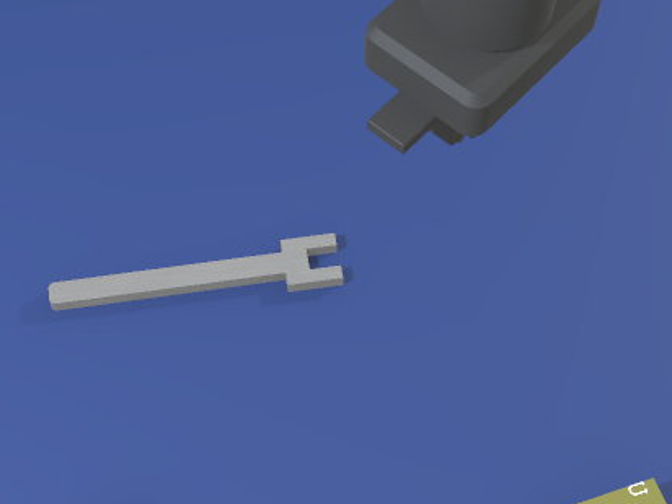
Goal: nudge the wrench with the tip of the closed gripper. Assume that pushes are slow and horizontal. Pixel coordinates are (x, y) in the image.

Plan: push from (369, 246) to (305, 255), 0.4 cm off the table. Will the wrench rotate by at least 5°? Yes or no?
No
